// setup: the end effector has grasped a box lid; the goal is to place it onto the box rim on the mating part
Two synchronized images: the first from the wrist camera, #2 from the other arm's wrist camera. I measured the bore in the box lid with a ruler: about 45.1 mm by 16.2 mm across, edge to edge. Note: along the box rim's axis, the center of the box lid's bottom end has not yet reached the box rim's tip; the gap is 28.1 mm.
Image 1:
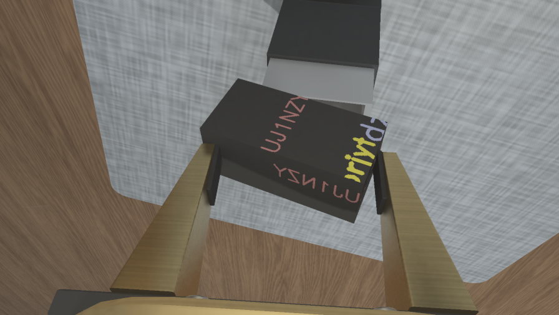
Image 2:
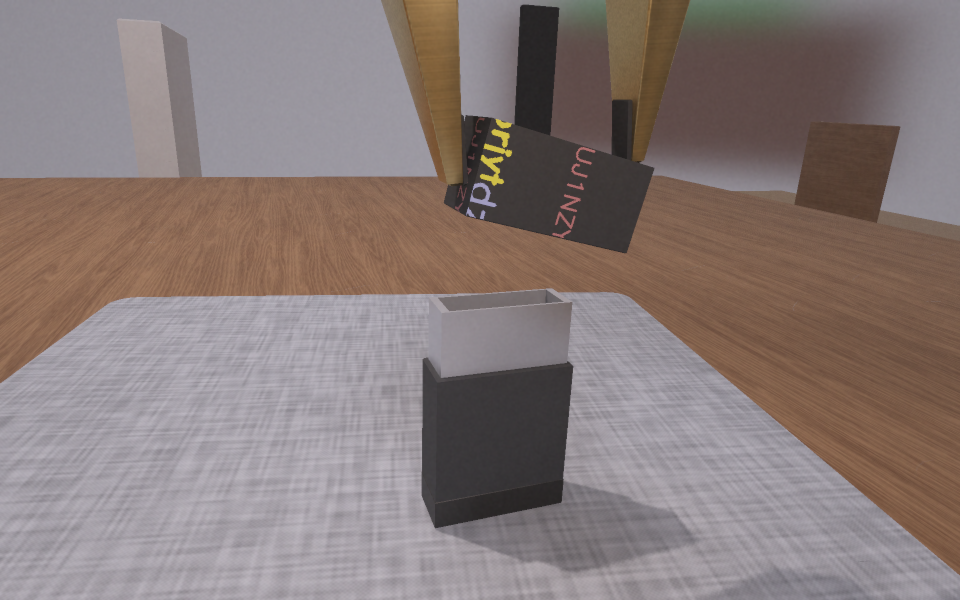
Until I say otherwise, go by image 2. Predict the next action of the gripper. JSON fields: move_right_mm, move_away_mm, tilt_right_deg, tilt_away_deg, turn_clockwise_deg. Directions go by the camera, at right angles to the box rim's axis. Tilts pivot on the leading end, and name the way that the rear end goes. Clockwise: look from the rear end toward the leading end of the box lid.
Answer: {"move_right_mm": -9.1, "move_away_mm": 20.5, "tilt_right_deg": -13, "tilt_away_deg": -6, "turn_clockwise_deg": 0}
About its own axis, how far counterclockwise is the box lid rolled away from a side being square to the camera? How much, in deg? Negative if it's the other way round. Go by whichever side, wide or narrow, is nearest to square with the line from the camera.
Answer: +27
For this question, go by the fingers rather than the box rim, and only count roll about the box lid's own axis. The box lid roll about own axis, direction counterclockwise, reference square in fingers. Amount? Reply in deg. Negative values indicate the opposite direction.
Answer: 0
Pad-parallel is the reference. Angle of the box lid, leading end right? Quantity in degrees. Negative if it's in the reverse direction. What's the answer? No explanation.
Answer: -20
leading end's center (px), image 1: (308, 121)
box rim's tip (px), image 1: (314, 111)
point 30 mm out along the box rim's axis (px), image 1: (304, 169)
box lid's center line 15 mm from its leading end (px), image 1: (290, 154)
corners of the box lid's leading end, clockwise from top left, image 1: (238, 77), (388, 121), (376, 164), (242, 121)
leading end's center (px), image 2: (535, 228)
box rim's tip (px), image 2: (500, 299)
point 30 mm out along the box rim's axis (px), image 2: (505, 207)
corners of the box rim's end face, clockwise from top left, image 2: (428, 297), (552, 288), (572, 302), (441, 312)
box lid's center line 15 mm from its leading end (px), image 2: (550, 175)
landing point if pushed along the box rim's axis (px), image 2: (529, 323)
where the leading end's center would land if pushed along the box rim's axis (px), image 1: (317, 67)
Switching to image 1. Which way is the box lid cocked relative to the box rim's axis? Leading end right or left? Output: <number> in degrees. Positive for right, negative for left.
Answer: +14
